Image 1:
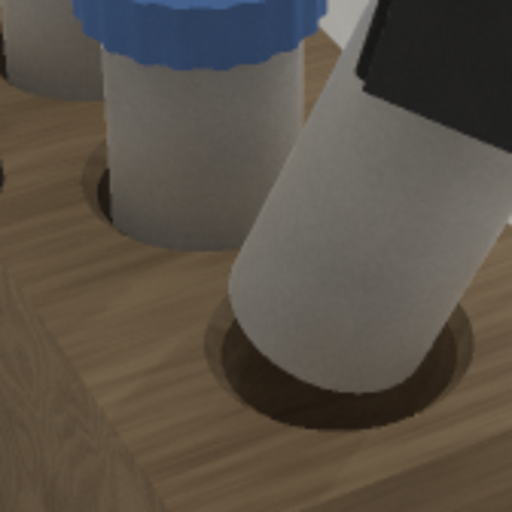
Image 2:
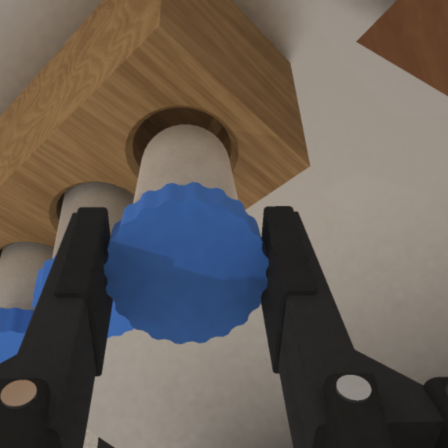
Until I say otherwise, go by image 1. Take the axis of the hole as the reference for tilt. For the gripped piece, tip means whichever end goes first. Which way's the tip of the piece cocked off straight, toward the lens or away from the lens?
Away

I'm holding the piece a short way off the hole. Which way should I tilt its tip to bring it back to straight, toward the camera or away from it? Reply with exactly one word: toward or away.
toward

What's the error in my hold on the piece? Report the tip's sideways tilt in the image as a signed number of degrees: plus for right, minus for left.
-21°

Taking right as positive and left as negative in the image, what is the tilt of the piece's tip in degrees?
-21°

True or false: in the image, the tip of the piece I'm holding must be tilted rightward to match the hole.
True

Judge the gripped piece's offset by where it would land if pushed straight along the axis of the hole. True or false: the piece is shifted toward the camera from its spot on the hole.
True

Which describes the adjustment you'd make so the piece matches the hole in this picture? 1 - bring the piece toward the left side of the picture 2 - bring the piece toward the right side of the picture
2

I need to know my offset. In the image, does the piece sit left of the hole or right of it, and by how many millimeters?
Left of it, 1.7 mm

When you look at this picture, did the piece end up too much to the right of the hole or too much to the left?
left
